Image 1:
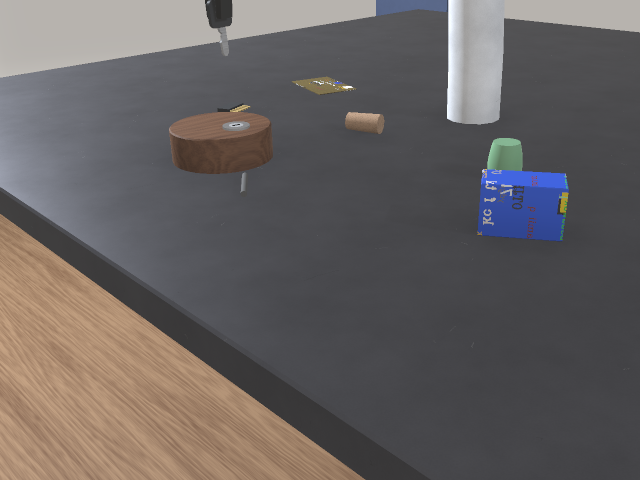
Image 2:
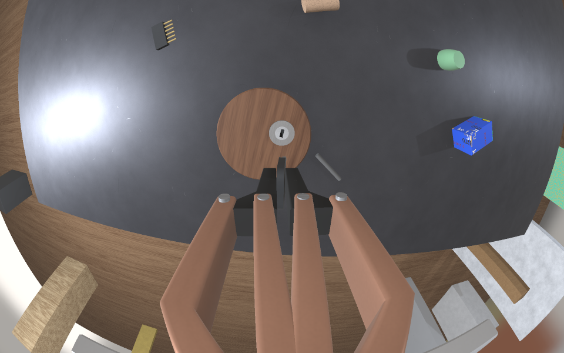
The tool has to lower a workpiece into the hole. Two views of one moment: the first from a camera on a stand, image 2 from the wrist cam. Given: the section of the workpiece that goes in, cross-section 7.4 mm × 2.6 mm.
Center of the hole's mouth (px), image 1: (236, 125)
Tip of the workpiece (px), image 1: (225, 56)
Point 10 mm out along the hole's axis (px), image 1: (235, 114)
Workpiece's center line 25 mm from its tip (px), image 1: (221, 26)
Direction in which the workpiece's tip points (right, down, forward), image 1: [0.09, 0.92, 0.37]
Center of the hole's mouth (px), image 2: (281, 133)
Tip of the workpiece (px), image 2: (284, 160)
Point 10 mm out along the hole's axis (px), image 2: (282, 135)
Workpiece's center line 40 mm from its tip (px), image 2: (280, 185)
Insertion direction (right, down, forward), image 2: [-0.03, -0.40, 0.92]
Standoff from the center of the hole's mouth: 64 mm
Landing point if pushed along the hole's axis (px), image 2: (281, 138)
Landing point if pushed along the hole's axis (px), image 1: (231, 126)
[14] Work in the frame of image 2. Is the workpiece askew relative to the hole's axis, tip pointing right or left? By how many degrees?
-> Right, 5.1 degrees
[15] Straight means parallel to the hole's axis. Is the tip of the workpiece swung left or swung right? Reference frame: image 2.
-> It's swung right.
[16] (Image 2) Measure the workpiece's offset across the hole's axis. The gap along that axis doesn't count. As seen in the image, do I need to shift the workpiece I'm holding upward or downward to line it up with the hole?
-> upward
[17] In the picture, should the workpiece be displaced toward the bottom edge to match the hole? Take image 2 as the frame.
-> No
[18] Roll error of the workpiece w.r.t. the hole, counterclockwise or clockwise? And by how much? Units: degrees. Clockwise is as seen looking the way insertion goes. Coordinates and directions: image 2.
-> Unclear from this view: somewhere between 11.0 degrees clockwise and 20.0 degrees counterclockwise. A closer look or another angle would help.
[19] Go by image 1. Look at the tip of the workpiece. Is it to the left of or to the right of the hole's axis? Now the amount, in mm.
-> Left, 4 mm
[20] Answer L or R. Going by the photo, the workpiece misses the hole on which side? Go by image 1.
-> L
